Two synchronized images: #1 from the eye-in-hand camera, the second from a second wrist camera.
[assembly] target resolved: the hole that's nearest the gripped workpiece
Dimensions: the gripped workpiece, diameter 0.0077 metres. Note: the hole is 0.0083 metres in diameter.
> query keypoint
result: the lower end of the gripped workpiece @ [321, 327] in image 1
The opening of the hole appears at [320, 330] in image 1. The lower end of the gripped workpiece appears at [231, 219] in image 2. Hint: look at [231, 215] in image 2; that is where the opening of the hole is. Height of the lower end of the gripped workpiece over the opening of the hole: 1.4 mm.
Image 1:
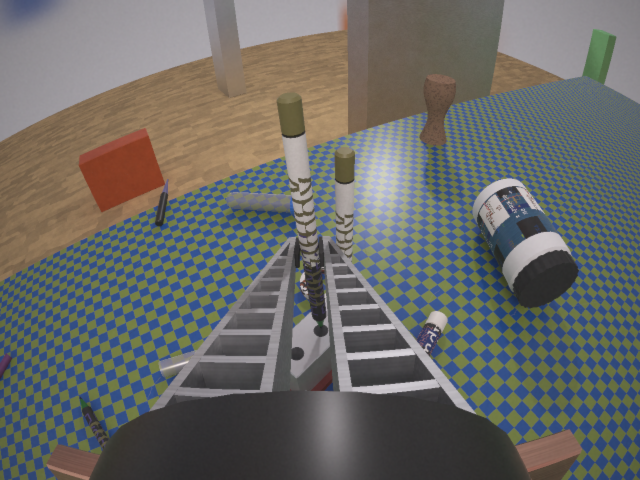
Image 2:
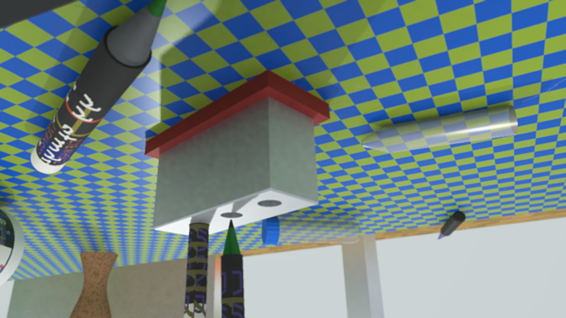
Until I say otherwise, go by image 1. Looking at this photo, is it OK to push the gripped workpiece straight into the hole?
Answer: Not yet. Tilt the gripped workpiece's rear end 2° right, pivoting on its leading end. Shift the gripped workpiece 1 mm toward the camera. Then push it straight in.

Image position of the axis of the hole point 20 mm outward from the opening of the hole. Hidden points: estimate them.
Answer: [319, 310]

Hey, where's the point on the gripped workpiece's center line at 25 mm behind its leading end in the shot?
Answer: [317, 302]

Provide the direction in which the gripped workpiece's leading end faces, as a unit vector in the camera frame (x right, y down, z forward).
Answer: [0.08, 0.71, 0.70]

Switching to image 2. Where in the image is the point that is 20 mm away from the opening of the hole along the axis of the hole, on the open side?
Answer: [230, 271]

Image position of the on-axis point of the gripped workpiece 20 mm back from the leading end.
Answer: [232, 276]

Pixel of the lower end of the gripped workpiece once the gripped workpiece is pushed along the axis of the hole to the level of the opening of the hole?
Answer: [231, 215]

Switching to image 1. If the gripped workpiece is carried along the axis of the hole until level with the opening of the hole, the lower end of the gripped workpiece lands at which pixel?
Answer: [321, 329]
